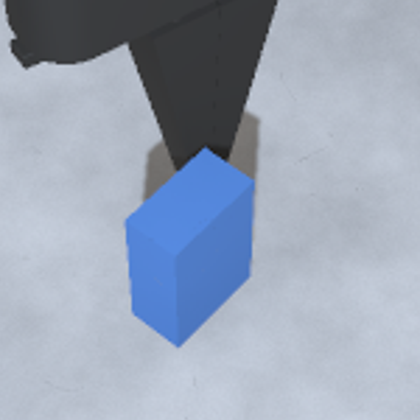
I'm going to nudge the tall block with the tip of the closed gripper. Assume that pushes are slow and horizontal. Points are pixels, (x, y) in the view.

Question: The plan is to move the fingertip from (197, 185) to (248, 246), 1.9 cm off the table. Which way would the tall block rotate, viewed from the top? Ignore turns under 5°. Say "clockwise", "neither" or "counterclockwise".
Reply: clockwise
